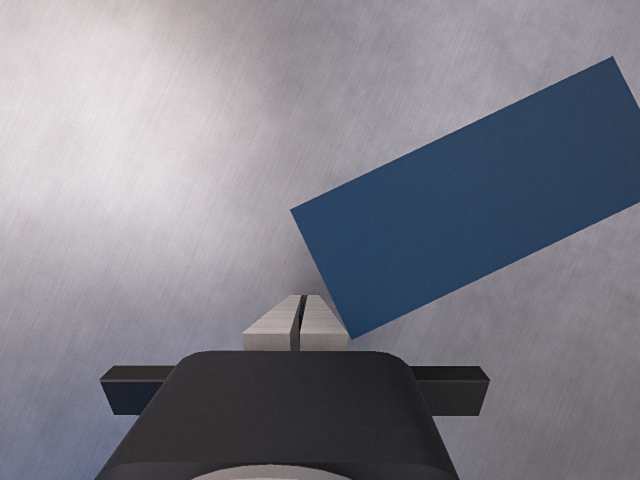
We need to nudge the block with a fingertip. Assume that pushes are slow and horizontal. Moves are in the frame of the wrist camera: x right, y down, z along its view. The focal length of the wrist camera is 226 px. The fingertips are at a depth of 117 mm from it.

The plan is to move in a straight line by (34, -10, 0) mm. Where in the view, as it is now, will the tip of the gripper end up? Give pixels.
(370, 287)

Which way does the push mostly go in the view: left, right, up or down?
right

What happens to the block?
It slides, and turns counterclockwise by about 15° (seen from above).
